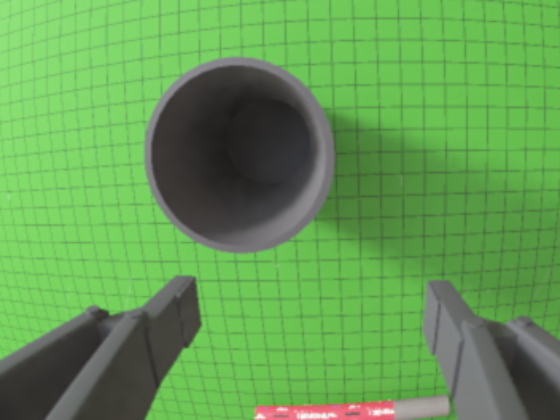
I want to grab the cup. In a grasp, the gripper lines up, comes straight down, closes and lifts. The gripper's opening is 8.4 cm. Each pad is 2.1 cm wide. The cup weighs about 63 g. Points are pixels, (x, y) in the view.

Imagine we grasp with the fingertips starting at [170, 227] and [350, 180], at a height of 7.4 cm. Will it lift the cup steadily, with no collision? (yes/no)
yes
